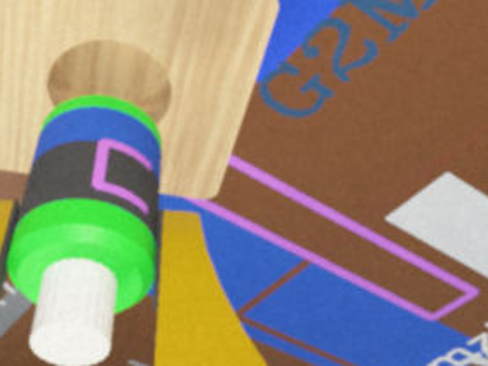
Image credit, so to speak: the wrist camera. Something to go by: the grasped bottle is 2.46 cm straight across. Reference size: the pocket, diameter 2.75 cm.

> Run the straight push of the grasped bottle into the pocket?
Yes. It's lined up and straight, so push it straight in.
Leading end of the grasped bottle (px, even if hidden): [102, 136]
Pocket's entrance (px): [109, 91]
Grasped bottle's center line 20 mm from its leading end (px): [91, 208]
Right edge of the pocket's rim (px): [170, 101]
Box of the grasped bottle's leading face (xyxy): [51, 97, 152, 172]
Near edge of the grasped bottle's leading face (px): [108, 97]
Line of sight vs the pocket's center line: 38.5°
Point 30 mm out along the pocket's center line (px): [94, 189]
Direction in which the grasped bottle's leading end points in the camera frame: [0.00, -0.68, 0.73]
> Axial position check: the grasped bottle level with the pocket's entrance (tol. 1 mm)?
No
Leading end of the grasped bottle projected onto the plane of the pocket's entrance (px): [109, 89]
